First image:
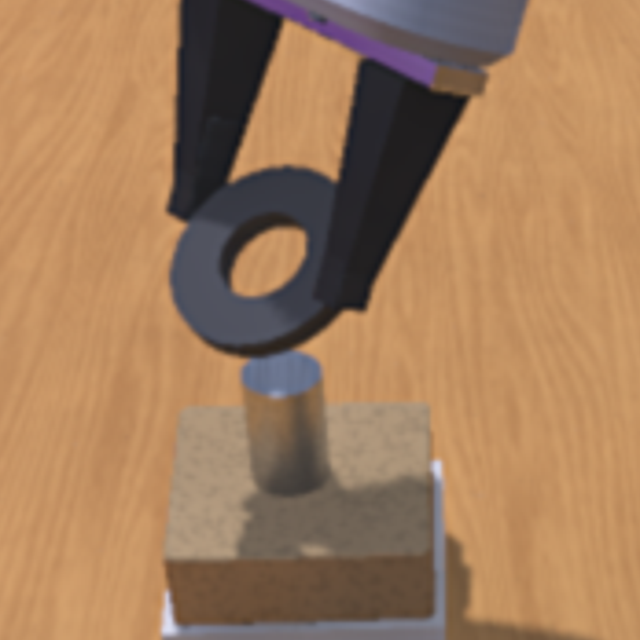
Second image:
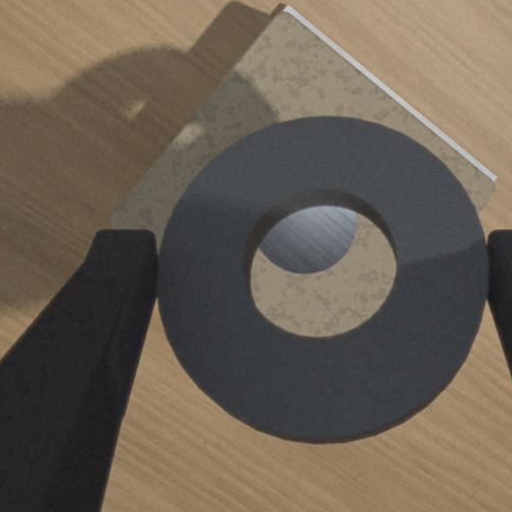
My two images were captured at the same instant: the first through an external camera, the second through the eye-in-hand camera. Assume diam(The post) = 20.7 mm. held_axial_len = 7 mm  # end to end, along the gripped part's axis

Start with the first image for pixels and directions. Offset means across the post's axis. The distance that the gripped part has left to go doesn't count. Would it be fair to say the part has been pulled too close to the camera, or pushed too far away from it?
pushed
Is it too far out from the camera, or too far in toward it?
Too far out from the camera, 6.4 mm.
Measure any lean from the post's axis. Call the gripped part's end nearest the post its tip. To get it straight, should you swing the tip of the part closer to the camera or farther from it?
closer
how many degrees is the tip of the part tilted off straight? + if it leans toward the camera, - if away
-22°
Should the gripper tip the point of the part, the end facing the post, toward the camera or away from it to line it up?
Toward the camera
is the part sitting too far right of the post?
yes
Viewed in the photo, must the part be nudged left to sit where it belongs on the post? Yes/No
Yes
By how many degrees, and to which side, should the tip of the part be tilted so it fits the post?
23° to the left
